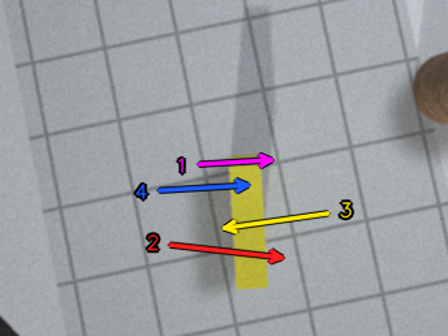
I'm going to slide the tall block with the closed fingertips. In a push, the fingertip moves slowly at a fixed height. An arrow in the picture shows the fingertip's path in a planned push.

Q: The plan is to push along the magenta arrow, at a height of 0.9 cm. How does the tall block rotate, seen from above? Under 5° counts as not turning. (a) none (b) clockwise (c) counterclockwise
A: b
